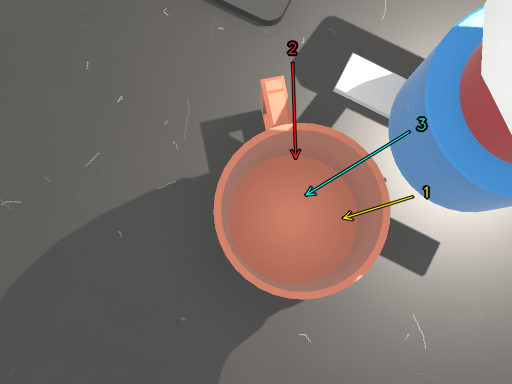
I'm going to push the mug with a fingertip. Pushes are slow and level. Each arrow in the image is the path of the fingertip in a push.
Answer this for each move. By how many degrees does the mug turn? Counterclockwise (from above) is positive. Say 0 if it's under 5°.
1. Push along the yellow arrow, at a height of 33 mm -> -10
